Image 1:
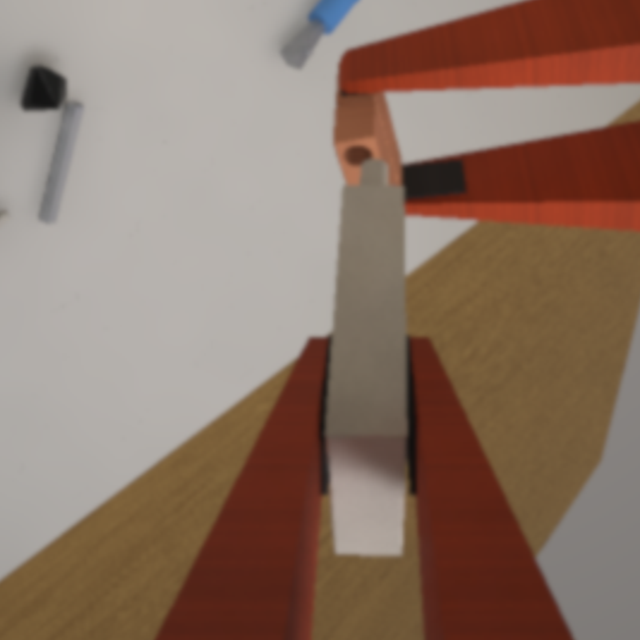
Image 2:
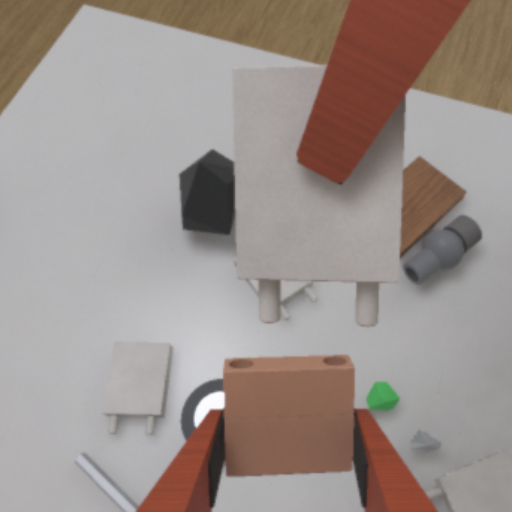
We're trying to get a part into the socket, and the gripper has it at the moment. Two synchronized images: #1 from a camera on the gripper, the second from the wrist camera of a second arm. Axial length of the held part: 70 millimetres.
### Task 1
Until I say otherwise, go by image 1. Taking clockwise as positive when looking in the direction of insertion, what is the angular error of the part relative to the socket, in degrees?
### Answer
11.7°

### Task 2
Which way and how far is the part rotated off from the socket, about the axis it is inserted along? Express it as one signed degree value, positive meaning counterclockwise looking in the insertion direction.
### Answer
-11.7°

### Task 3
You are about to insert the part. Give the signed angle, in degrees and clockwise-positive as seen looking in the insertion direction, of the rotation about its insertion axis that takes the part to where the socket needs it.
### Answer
-11.7°

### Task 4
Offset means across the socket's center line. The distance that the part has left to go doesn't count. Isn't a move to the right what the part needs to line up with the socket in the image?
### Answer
No

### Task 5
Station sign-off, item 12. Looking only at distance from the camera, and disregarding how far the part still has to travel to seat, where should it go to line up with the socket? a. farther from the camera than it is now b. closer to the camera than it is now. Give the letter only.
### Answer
a
